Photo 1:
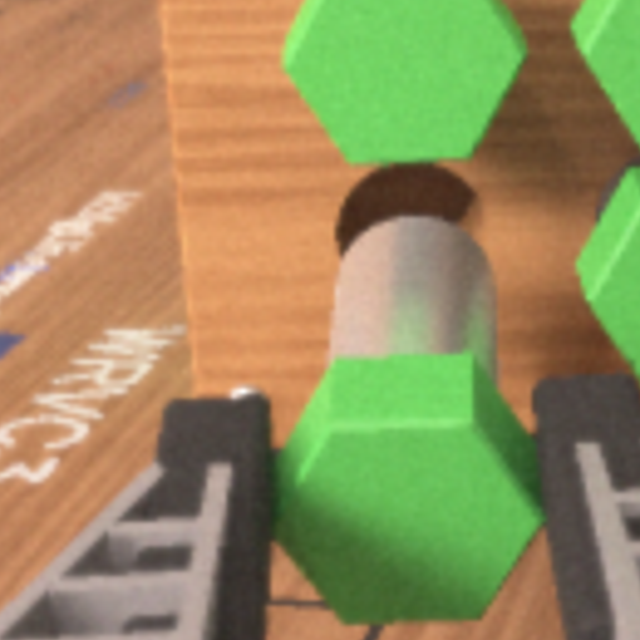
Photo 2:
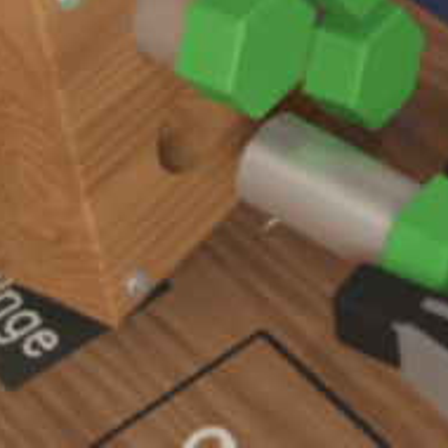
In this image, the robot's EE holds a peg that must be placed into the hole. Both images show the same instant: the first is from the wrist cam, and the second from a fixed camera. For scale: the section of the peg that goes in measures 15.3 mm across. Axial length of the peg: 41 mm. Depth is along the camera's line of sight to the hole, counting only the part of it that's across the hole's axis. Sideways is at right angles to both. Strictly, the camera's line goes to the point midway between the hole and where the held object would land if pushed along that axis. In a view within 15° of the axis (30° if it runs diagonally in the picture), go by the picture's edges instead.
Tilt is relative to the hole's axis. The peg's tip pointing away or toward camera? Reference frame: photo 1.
toward
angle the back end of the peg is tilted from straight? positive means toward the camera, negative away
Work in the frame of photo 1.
-7°
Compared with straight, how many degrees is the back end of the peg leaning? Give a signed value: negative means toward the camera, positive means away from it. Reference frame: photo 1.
+7°
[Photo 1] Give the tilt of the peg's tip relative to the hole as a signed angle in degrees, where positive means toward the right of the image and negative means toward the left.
+3°
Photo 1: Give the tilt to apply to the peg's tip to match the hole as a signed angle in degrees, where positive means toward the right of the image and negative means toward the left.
-3°
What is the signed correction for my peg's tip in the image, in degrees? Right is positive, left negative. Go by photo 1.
-3°
